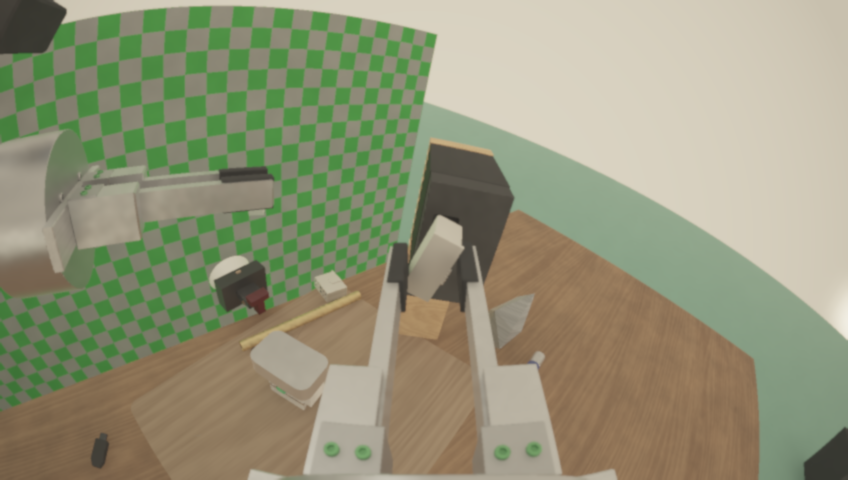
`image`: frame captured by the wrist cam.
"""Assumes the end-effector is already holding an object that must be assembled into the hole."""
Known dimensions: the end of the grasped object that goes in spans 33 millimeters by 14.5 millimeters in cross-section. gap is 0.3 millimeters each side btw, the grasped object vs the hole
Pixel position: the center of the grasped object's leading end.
[435, 245]

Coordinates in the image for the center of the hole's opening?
[440, 240]

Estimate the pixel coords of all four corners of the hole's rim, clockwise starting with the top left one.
[434, 213], [460, 218], [446, 265], [422, 261]

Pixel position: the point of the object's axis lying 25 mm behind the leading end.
[431, 269]

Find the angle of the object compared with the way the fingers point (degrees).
8°

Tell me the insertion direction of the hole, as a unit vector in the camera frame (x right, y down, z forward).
[0.02, -0.52, 0.85]

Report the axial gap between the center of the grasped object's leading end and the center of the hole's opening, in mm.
16.7 mm

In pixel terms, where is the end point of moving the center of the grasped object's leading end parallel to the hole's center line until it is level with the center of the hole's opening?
[435, 229]

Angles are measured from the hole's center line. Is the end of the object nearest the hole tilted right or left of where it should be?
right

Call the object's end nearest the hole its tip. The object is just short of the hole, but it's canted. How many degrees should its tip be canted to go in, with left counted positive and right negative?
+5°

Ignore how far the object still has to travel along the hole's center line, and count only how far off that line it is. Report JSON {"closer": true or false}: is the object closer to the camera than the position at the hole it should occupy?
{"closer": true}

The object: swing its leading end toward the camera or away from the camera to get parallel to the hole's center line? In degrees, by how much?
Toward, 6°

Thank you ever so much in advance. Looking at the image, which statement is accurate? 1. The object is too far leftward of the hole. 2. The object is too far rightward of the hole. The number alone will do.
1

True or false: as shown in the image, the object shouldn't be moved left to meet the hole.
True

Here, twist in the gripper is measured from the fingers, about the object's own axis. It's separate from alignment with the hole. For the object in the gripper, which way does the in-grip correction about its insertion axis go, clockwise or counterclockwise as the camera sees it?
counterclockwise

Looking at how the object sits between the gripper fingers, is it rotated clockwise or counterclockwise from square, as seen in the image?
Clockwise

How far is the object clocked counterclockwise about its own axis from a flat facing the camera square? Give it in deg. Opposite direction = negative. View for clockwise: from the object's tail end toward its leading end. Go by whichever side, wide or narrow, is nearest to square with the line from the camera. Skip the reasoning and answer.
-18

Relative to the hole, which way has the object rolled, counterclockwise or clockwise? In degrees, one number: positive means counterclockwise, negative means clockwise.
-16

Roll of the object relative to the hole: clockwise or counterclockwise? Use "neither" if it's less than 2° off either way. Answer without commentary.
Clockwise

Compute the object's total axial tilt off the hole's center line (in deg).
8°
